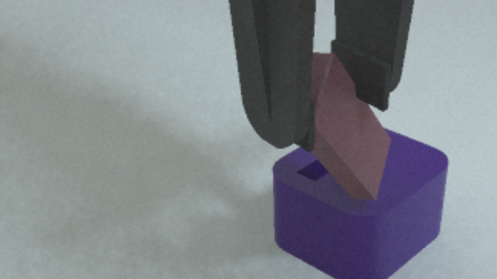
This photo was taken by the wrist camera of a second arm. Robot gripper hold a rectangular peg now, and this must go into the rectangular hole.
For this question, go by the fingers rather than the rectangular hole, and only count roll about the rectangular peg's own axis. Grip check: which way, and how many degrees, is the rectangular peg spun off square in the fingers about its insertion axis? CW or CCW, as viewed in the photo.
CCW 26.5°

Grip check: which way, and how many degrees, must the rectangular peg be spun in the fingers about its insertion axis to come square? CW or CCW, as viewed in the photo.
CW 26.5°

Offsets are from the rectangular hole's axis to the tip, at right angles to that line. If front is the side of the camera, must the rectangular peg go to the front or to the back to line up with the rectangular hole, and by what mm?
To the back, 21 mm.

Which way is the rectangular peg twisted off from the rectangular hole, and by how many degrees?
Counterclockwise, 18.3°

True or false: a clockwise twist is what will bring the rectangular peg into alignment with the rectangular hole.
True

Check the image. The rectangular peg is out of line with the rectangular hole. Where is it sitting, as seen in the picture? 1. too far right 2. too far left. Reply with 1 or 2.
1

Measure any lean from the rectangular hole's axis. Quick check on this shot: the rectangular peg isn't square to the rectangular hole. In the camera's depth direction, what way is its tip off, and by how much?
Away from the camera, 33.3°

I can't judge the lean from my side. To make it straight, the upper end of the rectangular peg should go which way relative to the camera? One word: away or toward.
away

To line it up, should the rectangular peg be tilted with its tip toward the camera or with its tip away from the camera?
Tilt it 33.3° with its tip toward the camera.

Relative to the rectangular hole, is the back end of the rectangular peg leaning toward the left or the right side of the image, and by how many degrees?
Toward the left side, 20.4 degrees
